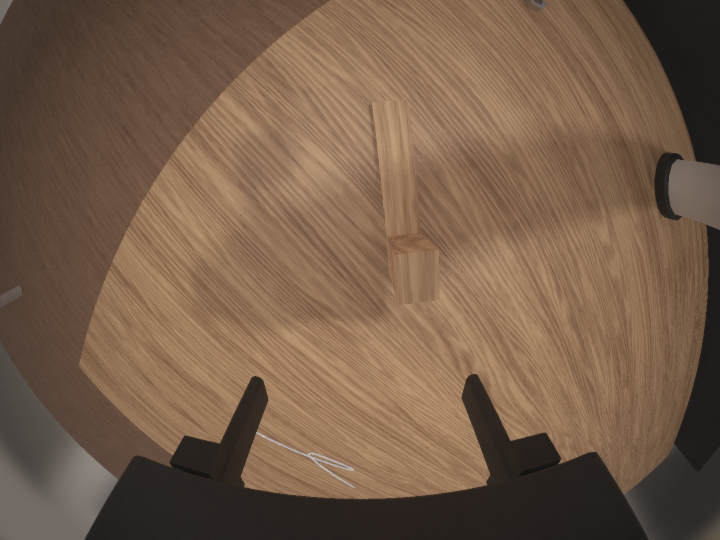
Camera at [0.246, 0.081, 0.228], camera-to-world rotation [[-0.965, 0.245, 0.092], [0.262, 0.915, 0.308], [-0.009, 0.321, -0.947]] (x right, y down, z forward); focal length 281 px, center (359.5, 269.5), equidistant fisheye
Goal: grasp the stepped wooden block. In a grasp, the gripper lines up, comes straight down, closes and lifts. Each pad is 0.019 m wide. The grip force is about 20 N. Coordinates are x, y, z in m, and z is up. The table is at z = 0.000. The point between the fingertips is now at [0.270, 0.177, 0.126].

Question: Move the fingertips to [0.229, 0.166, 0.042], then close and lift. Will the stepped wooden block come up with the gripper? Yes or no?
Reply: Yes
